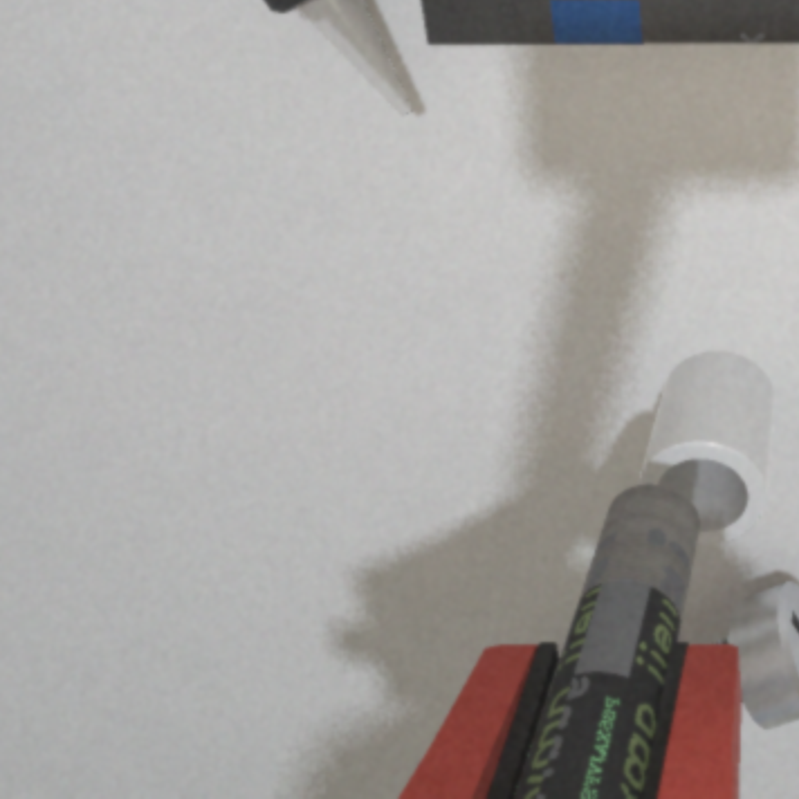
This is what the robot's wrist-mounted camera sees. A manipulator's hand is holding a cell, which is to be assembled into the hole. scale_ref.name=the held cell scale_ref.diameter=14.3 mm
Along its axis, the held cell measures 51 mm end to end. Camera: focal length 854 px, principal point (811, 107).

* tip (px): (654, 519)
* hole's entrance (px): (702, 495)
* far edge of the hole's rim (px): (694, 530)
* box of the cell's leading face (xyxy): [608, 482, 700, 554]
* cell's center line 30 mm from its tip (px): (603, 714)
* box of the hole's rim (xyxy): [656, 459, 748, 531]
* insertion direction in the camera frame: [0.01, -0.33, 0.94]
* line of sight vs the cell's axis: 46 degrees
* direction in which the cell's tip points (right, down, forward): [0.03, -0.33, 0.94]
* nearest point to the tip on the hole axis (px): (695, 535)
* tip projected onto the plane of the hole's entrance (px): (663, 480)
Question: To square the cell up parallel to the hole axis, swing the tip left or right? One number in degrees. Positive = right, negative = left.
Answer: -1
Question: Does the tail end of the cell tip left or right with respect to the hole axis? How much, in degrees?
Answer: left, 1 degree
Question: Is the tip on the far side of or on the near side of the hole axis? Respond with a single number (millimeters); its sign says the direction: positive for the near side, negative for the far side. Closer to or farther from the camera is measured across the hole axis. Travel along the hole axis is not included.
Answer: 1.7
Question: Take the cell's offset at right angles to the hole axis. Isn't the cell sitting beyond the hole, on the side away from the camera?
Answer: No
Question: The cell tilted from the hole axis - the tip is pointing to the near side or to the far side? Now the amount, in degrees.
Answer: 0 degrees
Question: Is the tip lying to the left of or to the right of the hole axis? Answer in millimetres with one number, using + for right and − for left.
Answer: -6.7
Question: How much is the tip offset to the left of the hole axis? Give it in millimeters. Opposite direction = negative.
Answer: 6.7
